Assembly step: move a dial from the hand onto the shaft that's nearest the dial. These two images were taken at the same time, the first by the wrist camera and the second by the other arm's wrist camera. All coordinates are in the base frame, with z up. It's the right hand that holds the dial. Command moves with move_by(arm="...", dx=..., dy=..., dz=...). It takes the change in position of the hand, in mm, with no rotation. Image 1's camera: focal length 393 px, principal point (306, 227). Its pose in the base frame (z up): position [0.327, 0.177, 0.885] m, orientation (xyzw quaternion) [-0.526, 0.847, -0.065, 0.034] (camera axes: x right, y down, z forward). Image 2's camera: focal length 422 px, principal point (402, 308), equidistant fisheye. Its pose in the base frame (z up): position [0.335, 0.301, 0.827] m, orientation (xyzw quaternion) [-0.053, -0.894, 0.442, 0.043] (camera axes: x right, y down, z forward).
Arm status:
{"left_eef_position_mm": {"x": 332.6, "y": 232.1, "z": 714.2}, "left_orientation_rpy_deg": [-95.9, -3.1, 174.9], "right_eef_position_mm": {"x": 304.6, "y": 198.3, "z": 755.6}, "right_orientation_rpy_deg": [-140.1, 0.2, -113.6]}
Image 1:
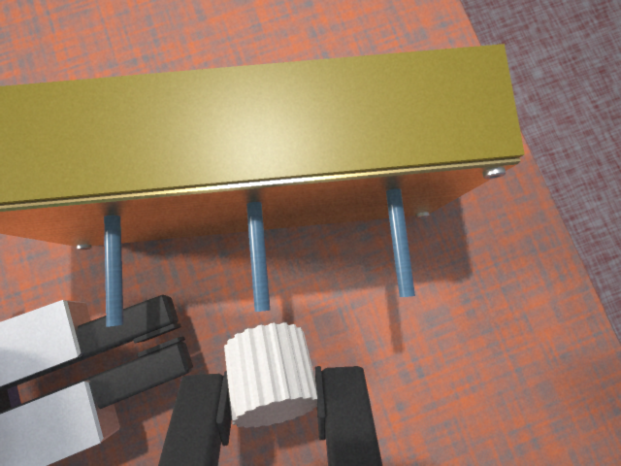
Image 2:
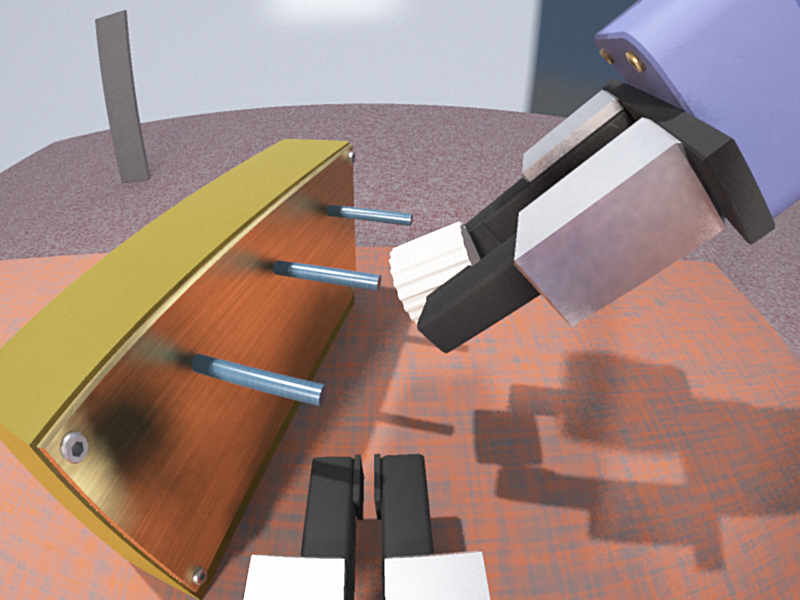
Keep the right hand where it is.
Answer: move_by(arm="right", dx=0.0, dy=0.0, dz=0.0)
